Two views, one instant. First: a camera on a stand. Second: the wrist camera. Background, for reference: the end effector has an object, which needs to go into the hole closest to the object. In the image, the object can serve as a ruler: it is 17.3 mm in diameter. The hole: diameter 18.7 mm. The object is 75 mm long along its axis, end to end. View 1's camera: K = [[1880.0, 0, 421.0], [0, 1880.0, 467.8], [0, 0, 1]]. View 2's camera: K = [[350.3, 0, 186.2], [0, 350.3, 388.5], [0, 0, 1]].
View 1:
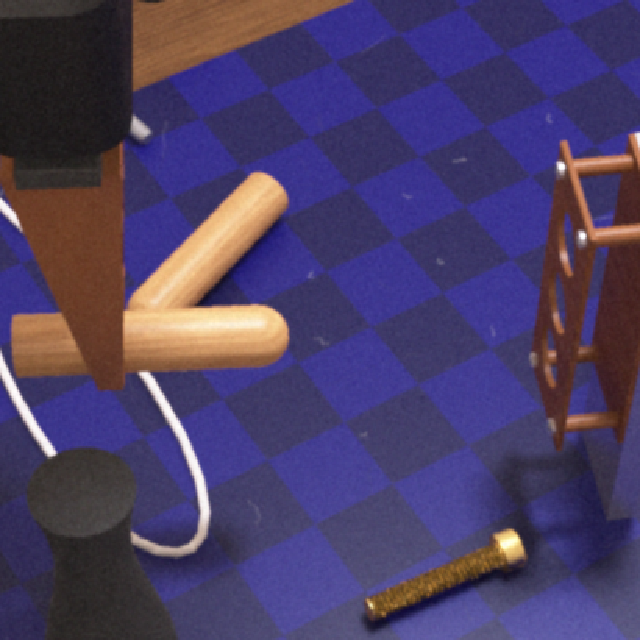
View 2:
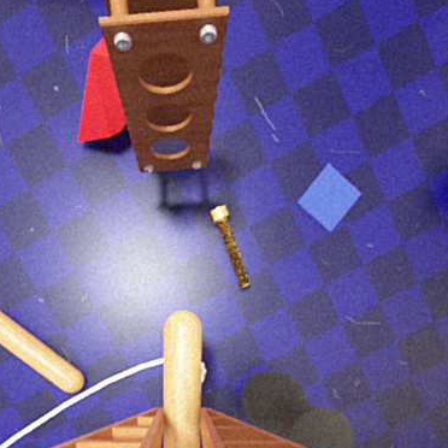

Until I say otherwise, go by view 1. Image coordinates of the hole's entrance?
(557, 301)

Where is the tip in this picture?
(288, 335)

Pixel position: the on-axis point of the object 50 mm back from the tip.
(107, 342)

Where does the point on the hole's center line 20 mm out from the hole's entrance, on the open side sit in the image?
(488, 309)

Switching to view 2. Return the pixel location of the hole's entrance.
(168, 118)

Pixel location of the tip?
(183, 310)

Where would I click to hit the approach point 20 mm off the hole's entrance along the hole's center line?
(172, 171)

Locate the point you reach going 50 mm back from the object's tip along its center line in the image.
(182, 418)

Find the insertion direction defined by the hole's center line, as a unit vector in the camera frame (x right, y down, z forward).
[-0.08, -0.98, -0.17]

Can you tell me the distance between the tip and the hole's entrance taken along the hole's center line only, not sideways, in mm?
77.0 mm

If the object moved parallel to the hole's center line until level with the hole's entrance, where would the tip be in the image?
(167, 121)

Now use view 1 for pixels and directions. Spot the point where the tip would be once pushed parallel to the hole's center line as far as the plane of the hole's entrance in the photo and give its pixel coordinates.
(556, 304)

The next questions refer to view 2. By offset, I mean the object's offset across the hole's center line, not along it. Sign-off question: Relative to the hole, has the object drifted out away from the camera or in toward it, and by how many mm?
Out away from the camera, 1.8 mm

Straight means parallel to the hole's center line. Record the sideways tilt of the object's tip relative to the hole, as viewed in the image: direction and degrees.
Right, 5.3°

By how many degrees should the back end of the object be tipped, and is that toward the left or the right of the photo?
5.3°, toward the right.

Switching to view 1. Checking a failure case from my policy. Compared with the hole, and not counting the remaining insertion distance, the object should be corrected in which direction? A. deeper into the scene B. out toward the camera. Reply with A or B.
B

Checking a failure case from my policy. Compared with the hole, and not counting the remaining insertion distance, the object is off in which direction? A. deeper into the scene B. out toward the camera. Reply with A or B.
A
